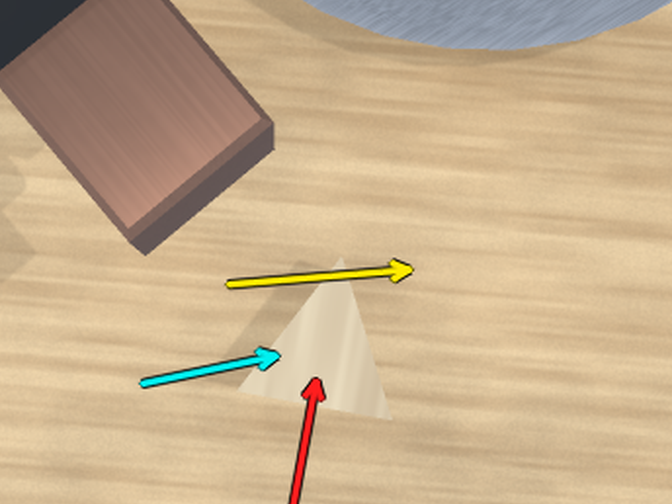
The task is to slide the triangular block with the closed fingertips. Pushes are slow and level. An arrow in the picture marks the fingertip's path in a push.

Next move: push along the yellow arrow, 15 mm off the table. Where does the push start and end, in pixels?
From (229, 284) to (408, 269)

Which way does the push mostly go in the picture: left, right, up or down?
right

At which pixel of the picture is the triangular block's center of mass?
(320, 356)

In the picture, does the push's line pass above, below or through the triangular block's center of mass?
Above it

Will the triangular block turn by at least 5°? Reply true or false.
true
